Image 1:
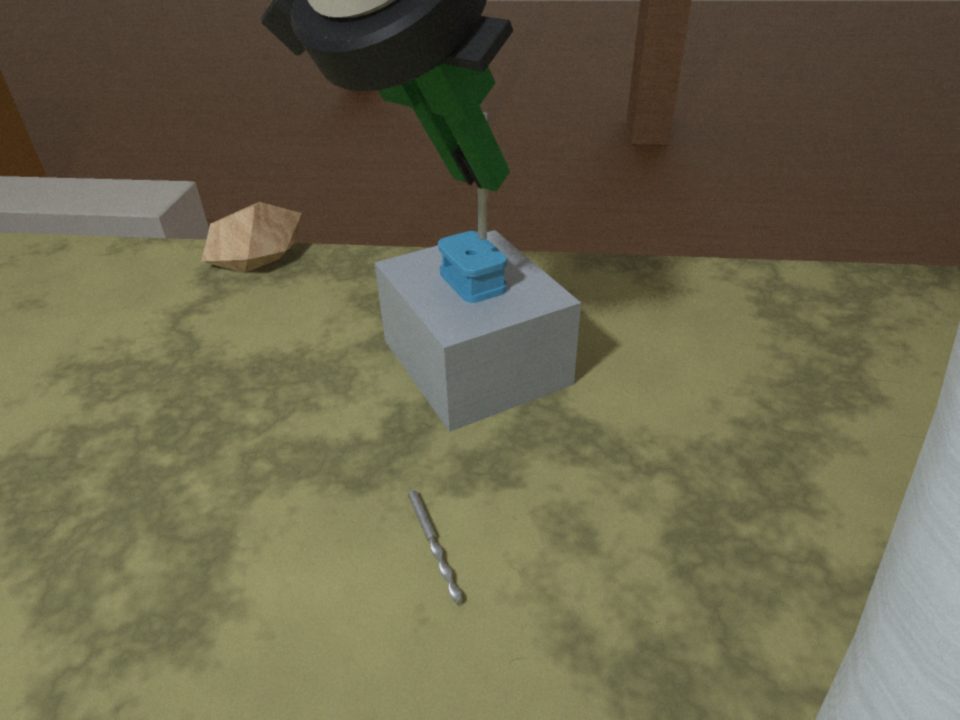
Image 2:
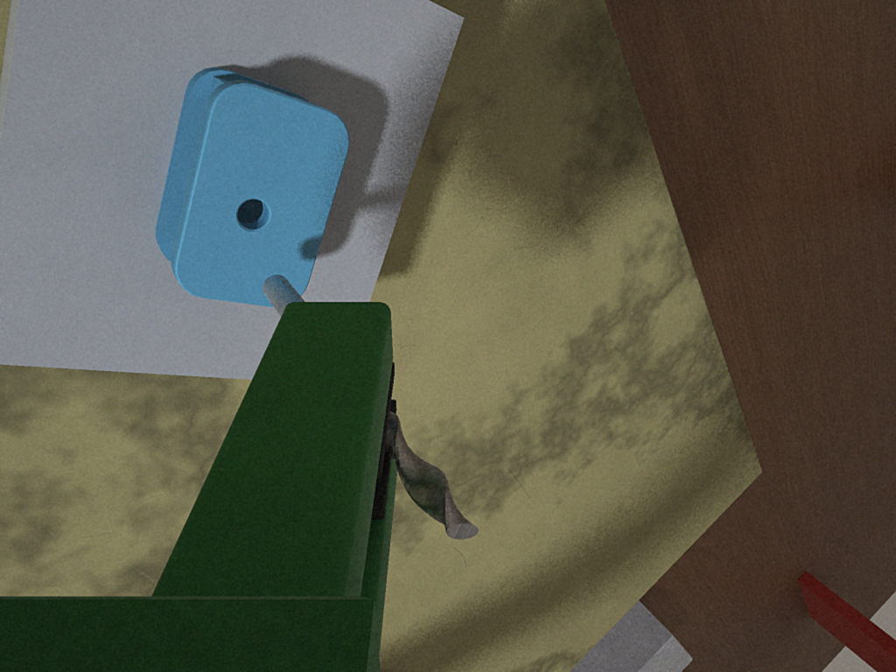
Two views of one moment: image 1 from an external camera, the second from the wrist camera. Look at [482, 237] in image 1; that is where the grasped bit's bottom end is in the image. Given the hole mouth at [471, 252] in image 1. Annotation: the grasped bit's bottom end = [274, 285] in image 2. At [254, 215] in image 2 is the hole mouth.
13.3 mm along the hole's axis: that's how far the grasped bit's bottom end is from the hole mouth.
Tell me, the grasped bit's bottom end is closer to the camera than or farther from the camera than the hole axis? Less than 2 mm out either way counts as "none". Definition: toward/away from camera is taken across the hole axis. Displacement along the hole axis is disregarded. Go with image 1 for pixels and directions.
Closer
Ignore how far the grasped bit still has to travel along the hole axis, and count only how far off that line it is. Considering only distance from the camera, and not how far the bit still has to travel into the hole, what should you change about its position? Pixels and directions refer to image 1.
Move it farther from the camera
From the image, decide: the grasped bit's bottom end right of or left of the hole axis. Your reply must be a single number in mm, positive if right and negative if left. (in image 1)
7
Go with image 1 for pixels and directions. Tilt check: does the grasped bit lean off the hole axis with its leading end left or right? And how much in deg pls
1° left
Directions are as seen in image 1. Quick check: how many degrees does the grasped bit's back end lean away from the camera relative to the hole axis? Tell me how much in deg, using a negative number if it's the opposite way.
-1
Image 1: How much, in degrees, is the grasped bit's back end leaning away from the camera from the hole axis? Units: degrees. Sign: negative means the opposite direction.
-1
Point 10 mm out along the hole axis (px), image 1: [470, 237]
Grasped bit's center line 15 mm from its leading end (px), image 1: [482, 214]
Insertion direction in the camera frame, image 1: [0.02, 0.78, 0.62]
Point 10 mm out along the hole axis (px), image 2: [269, 230]
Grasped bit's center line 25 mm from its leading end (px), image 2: [320, 345]
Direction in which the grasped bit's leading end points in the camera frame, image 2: [-0.50, -0.46, 0.73]
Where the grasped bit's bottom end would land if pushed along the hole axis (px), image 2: [255, 261]
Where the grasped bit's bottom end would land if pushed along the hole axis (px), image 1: [482, 258]
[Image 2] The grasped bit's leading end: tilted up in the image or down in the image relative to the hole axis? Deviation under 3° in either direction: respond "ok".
ok
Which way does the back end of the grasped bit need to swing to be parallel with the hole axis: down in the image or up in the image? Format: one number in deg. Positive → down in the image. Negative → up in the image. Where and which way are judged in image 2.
-1
